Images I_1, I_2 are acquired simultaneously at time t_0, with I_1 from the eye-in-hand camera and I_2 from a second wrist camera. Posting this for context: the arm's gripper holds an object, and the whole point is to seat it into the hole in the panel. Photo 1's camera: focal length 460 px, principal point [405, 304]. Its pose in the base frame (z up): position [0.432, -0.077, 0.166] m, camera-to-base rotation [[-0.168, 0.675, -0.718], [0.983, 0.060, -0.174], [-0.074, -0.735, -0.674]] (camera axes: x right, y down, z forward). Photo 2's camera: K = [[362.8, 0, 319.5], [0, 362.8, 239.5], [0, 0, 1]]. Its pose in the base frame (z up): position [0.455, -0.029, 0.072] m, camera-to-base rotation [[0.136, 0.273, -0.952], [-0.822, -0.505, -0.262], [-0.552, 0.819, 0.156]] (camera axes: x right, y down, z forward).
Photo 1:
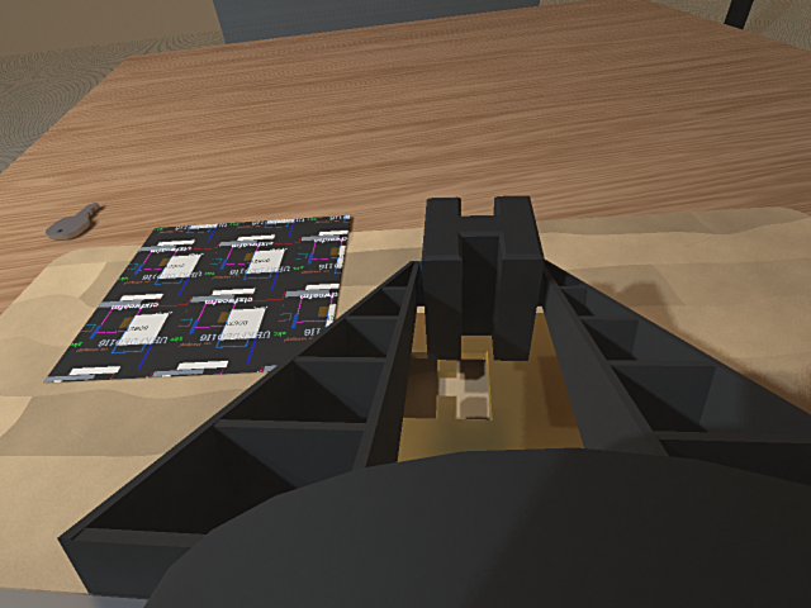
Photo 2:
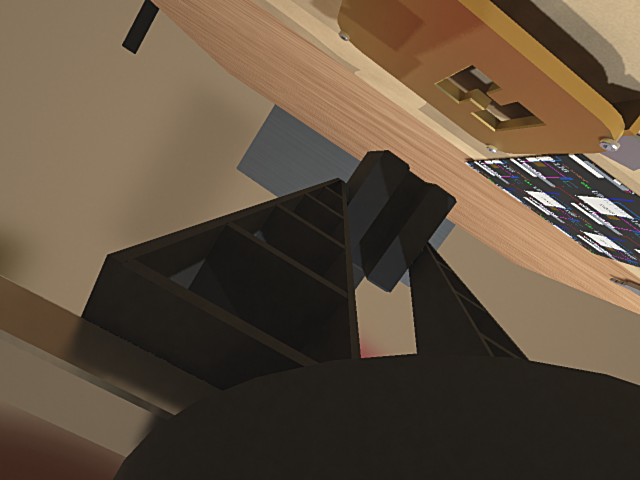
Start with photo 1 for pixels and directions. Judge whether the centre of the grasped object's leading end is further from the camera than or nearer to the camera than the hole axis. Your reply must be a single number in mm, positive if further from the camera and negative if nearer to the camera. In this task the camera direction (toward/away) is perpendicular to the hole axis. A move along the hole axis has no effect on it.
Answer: -5.6
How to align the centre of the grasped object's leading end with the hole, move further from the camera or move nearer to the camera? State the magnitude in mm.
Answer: 5.6 mm further
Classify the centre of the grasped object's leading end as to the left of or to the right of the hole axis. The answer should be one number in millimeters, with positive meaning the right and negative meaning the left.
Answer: 10.3
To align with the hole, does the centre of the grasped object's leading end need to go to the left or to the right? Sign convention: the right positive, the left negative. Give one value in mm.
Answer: -10.3
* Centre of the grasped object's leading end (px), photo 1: [475, 327]
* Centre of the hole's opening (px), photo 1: [446, 382]
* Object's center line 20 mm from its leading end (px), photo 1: [477, 281]
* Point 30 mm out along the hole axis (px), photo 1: [445, 330]
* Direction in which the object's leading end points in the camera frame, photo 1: [0.07, 0.74, 0.67]
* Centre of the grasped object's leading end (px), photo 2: [409, 172]
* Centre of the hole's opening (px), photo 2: [484, 102]
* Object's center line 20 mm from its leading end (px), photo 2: [379, 216]
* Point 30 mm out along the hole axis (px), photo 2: [437, 169]
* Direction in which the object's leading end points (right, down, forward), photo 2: [0.55, -0.82, -0.16]
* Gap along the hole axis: 37.8 mm
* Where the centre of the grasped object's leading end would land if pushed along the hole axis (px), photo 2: [471, 83]
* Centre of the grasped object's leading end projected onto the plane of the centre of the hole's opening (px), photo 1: [472, 394]
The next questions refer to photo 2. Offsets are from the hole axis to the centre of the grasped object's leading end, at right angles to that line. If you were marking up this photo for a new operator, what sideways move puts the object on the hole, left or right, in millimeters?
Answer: Right, 8.1 mm
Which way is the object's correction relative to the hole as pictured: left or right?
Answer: Right
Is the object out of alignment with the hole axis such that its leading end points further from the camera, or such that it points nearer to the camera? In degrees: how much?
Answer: 0.0 degrees
